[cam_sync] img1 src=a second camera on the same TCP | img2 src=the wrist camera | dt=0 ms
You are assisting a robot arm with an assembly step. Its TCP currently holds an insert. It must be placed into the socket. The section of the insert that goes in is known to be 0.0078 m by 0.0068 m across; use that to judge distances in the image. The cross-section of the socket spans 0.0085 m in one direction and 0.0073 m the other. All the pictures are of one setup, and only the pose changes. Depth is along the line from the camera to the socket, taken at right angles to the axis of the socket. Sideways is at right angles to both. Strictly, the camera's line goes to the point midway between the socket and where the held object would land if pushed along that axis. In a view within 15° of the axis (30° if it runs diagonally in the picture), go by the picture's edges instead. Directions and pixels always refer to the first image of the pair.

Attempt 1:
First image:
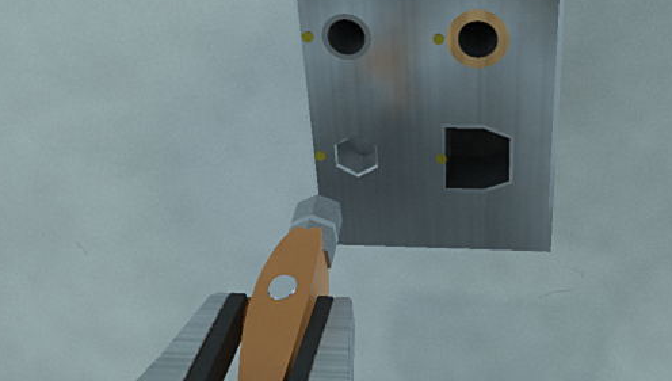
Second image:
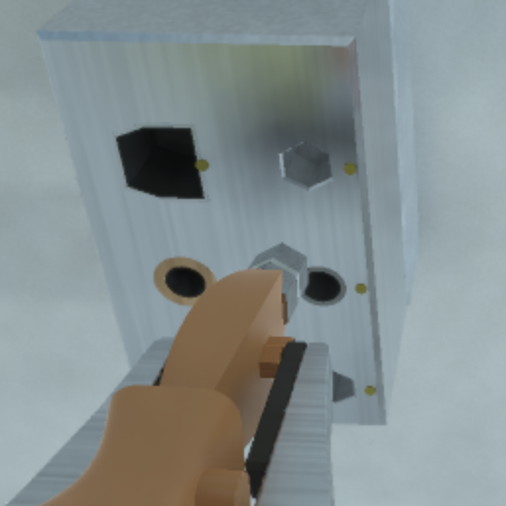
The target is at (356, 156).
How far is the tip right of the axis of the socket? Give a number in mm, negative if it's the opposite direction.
-2.2

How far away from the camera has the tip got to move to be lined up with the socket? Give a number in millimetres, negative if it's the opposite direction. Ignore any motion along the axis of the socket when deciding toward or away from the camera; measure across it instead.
1.5

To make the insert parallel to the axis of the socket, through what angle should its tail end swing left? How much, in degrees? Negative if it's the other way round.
6

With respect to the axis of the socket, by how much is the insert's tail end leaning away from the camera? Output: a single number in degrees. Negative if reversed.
11

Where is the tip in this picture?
(320, 210)

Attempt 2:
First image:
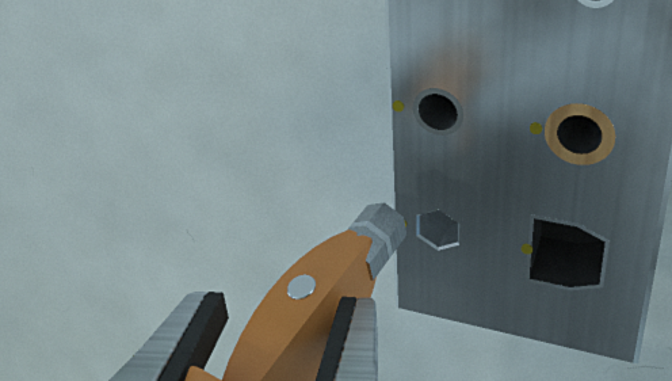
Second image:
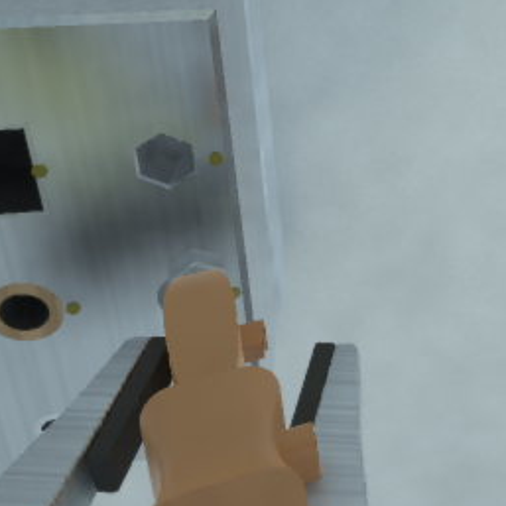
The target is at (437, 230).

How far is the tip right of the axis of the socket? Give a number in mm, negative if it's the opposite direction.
-8.3

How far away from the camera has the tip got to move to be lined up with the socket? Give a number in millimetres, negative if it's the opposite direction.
7.8

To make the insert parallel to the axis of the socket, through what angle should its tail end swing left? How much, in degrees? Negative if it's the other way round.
-7

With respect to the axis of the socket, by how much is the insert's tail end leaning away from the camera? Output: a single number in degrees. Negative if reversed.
15

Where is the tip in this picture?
(387, 218)
